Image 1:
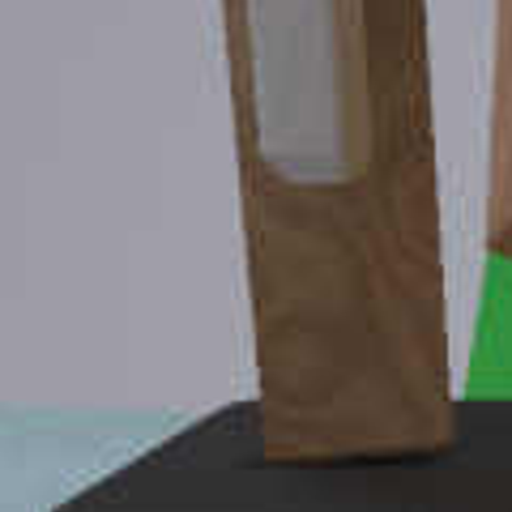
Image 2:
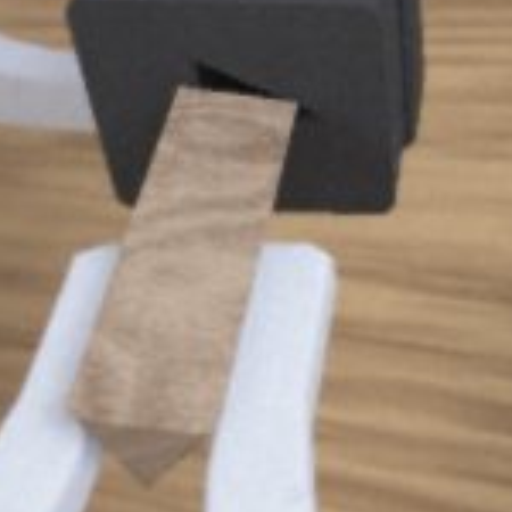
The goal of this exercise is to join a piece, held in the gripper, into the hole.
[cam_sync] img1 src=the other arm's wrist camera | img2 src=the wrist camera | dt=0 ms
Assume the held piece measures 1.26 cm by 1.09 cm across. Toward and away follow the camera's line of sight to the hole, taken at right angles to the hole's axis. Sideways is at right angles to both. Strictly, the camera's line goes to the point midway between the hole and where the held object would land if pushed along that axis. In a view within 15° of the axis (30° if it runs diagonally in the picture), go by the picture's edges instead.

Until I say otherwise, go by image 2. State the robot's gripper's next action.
Twist the piece 21° clockwise, as seen from its rear end. Then push it straight in.
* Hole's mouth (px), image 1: [358, 450]
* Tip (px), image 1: [358, 448]
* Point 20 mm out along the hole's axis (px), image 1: [335, 167]
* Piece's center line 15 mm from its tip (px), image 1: [341, 238]
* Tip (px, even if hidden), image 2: [239, 116]
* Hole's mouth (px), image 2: [240, 114]
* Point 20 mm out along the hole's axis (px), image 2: [199, 249]
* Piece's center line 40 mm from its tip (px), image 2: [148, 425]
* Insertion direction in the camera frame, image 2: [0.03, -0.64, 0.76]
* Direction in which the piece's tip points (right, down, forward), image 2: [0.02, -0.64, 0.77]
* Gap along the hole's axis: 0.2 mm
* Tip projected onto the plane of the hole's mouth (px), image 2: [239, 115]
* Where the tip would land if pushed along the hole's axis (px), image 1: [358, 450]

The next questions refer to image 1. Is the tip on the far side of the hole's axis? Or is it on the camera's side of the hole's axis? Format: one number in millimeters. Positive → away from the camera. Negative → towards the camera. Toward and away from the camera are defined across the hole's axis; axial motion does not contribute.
-0.1
